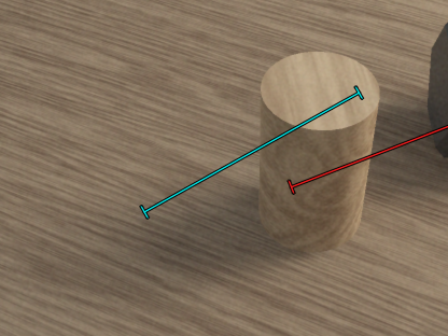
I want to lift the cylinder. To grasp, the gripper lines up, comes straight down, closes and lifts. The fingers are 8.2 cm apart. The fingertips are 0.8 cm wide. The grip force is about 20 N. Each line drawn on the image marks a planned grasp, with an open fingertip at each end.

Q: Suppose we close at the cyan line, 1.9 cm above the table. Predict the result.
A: It slips out as the fingers close.
